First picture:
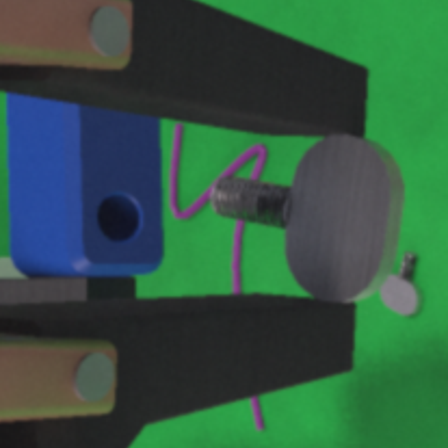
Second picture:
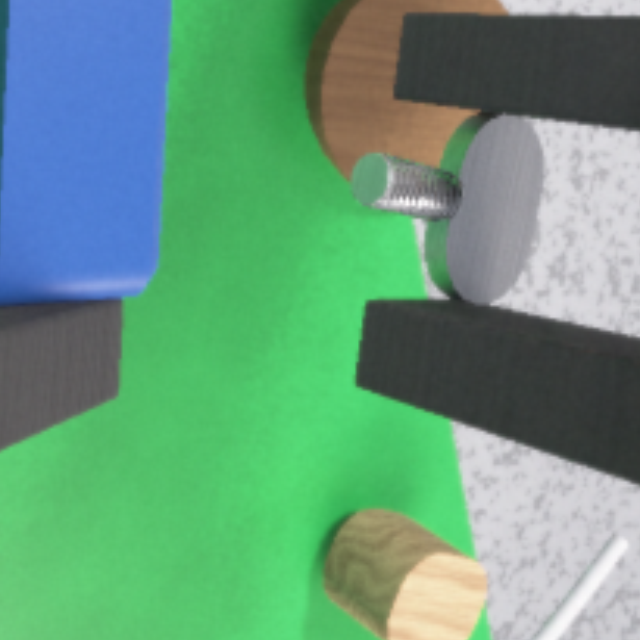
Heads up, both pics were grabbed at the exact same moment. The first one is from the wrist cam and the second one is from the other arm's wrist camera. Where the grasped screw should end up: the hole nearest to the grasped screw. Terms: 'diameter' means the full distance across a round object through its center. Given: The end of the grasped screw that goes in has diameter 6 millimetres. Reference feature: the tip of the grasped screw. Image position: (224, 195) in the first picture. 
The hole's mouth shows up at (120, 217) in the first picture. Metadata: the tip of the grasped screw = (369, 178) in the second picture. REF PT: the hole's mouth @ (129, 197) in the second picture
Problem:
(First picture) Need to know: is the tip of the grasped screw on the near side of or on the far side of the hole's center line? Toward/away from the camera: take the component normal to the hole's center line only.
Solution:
near side
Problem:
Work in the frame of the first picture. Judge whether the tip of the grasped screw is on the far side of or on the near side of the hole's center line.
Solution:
near side
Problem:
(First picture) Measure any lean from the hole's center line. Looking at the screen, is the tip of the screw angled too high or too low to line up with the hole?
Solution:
Too high
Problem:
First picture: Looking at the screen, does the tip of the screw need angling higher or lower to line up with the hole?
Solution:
Lower
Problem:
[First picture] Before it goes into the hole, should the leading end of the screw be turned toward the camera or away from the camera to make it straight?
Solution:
away
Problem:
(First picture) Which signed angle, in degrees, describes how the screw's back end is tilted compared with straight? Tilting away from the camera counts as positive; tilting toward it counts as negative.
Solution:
+9°
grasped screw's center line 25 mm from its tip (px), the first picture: (378, 225)
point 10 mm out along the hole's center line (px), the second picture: (221, 194)
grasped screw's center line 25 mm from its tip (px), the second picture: (512, 213)
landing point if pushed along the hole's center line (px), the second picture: (140, 185)
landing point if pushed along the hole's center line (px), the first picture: (107, 207)
